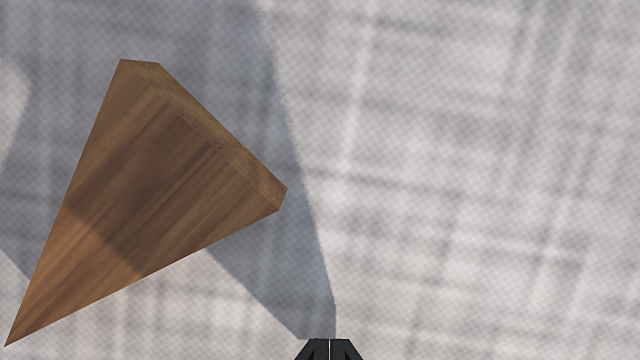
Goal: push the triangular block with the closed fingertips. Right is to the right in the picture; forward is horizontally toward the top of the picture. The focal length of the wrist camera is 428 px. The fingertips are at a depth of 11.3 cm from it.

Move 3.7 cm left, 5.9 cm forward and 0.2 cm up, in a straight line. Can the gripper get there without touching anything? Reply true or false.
false

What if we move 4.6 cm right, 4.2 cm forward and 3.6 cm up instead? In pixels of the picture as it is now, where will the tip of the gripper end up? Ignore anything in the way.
[626, 271]
